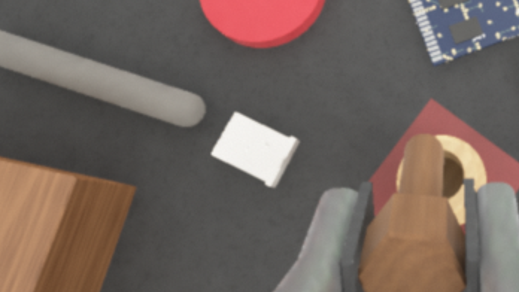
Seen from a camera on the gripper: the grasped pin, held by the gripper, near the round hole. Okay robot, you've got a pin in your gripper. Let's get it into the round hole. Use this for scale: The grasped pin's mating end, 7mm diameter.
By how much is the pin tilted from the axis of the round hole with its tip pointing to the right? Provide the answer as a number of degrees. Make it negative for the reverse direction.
-1

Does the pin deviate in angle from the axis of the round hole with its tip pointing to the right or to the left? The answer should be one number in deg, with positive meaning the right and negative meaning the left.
-1

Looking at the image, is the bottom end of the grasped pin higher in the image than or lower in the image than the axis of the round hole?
Higher

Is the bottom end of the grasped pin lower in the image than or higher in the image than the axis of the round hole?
Higher

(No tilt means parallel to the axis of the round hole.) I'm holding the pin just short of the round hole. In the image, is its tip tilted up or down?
Up

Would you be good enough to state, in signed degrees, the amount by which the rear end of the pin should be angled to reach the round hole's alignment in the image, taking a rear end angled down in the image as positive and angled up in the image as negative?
-32°
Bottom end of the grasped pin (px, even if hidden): (424, 149)
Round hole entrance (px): (439, 174)
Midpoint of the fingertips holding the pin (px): (419, 210)
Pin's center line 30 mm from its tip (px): (415, 244)
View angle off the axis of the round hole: 5°

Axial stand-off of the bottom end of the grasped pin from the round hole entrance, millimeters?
Hard to tell from nearly end-on: roughly 0 to 7 mm. A look from the side would settle it.
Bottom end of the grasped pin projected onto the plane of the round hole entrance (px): (424, 150)
